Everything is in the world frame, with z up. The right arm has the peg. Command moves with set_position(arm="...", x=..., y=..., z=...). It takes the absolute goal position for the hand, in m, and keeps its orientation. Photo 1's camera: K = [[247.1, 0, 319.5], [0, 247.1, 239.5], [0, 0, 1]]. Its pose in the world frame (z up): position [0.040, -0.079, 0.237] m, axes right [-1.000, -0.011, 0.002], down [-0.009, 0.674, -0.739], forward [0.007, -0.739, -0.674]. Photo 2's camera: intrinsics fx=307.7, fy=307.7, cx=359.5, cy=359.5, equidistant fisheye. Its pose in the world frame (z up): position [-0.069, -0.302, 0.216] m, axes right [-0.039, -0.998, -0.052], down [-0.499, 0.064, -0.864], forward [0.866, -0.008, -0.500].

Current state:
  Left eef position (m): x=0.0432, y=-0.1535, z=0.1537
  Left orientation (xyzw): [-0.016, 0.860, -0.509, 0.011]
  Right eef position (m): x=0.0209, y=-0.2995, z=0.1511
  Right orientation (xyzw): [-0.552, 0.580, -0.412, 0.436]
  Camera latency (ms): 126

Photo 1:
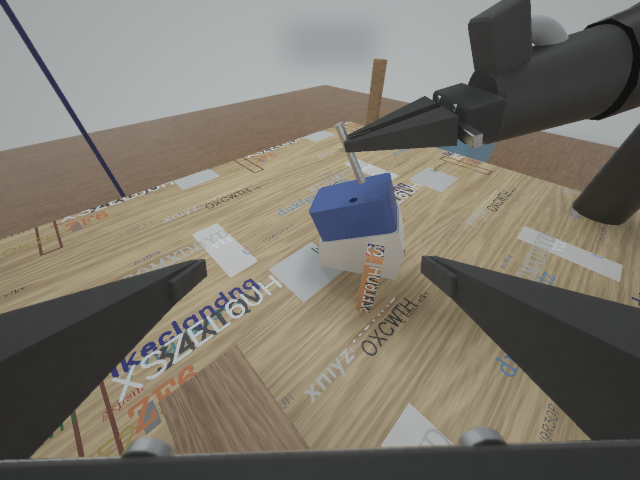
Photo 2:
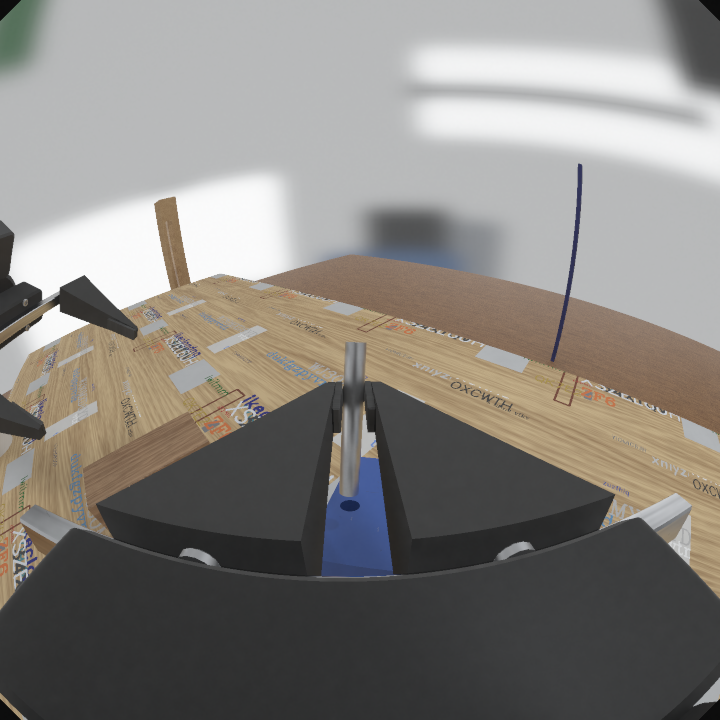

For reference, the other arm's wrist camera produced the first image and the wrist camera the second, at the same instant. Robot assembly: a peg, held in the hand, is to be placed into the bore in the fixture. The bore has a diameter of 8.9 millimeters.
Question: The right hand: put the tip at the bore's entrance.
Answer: set_position(arm="right", x=0.0278, y=-0.2985, z=0.1308)
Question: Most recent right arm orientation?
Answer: [-0.552, 0.580, -0.412, 0.436]
